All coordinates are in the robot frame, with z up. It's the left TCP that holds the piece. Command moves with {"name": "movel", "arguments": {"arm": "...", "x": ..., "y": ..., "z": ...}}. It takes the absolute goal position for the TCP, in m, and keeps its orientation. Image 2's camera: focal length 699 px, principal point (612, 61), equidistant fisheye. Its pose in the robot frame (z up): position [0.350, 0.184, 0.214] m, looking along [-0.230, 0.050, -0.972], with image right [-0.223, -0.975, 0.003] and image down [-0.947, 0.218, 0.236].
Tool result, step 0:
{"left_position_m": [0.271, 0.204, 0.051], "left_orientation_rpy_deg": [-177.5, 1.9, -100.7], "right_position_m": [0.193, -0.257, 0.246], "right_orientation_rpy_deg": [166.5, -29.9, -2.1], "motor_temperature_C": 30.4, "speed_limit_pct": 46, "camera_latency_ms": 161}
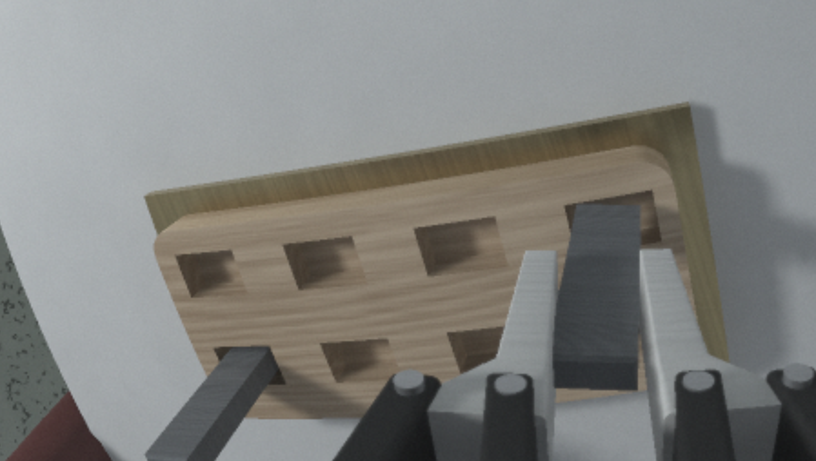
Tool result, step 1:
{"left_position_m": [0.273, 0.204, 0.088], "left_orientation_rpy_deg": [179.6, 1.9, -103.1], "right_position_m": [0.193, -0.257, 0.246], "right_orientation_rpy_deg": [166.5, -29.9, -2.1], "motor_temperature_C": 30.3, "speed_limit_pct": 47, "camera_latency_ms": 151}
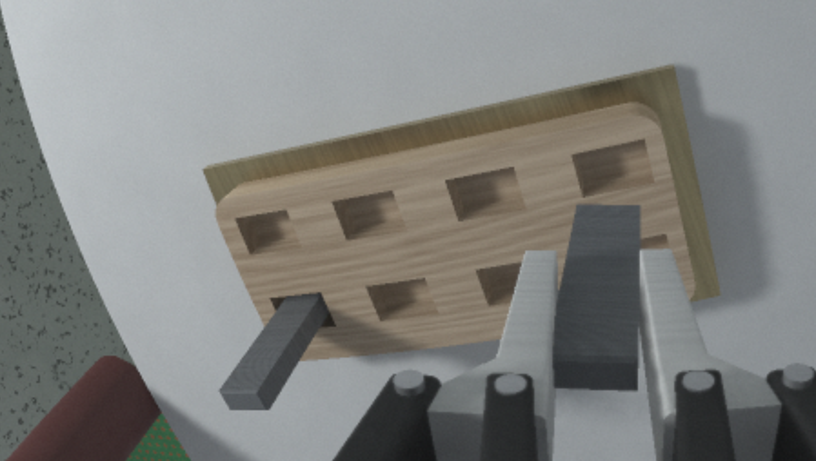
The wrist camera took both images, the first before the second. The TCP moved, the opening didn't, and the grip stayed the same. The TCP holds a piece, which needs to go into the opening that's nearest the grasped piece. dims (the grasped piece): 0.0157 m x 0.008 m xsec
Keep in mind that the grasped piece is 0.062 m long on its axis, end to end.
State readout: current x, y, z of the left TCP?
[0.273, 0.204, 0.088]
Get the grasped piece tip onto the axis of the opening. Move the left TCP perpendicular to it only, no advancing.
{"name": "movel", "arguments": {"arm": "left", "x": 0.270, "y": 0.203, "z": 0.088}}
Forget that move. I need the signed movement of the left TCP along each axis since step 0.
[0.002, 0.000, 0.037]
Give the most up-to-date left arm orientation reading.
[179.6, 1.9, -103.1]
